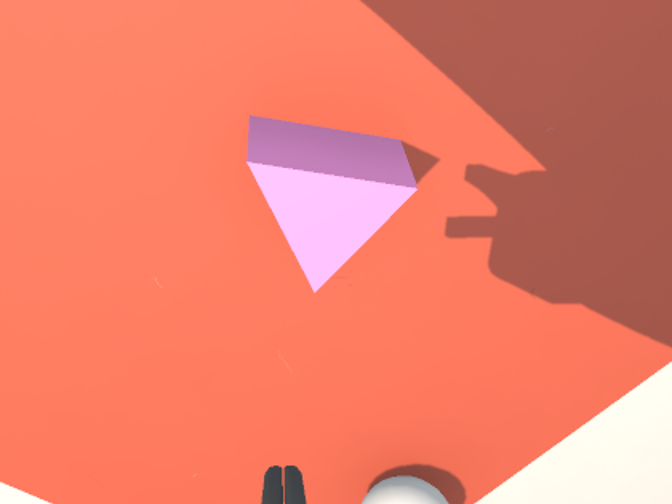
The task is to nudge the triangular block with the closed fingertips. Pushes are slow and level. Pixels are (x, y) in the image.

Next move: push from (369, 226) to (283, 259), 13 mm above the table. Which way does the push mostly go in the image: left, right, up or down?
left

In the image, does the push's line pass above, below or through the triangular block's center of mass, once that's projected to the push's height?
Below it

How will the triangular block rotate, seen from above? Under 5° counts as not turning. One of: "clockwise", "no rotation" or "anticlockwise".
clockwise
